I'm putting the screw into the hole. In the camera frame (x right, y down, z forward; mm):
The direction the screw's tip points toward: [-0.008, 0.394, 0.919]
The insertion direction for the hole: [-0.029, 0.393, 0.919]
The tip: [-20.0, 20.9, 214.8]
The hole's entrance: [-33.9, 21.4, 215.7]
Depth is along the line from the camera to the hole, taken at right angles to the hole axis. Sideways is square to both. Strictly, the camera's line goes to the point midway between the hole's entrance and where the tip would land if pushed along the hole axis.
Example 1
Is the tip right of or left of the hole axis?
Right
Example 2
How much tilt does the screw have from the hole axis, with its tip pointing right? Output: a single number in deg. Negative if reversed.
1
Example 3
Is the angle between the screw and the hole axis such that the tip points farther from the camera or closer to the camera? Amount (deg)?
0 deg
